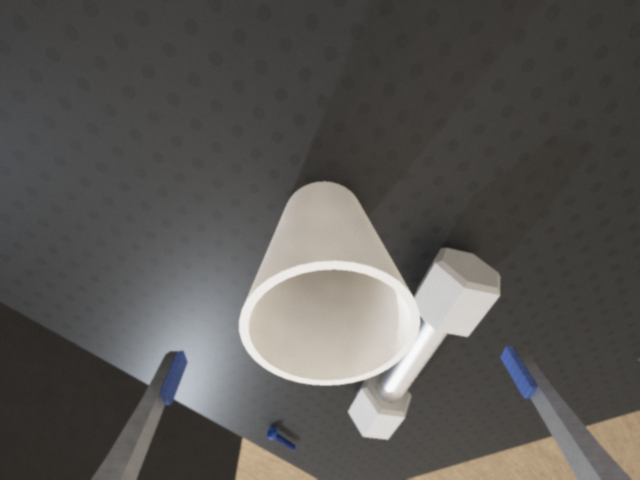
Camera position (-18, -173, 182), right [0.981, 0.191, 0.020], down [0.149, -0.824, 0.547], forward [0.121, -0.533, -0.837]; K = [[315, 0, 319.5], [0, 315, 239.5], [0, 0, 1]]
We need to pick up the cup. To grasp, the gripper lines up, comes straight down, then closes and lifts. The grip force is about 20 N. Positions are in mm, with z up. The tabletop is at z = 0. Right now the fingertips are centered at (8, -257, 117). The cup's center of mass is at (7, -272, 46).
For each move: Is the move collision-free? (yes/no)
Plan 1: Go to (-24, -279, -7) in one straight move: no
